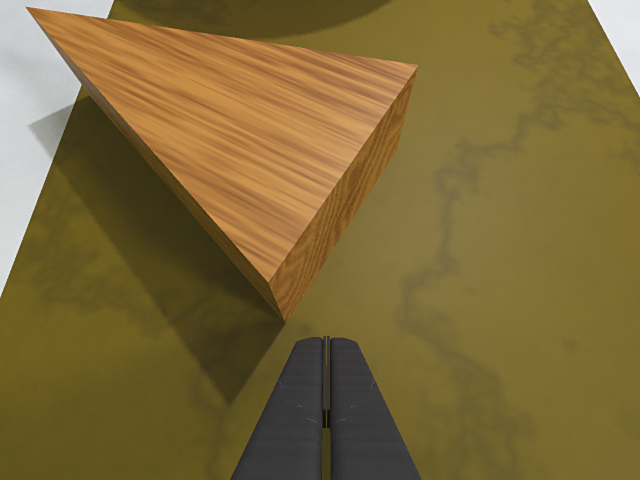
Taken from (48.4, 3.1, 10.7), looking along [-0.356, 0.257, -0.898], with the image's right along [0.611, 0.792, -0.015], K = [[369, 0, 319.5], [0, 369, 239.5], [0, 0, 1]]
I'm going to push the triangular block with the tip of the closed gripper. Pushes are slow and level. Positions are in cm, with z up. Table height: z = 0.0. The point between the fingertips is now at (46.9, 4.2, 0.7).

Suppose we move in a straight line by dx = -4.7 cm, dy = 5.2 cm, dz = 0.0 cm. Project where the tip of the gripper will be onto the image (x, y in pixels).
(362, 139)

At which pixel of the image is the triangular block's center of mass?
(238, 142)

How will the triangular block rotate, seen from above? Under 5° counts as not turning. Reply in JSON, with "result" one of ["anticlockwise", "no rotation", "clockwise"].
{"result": "anticlockwise"}
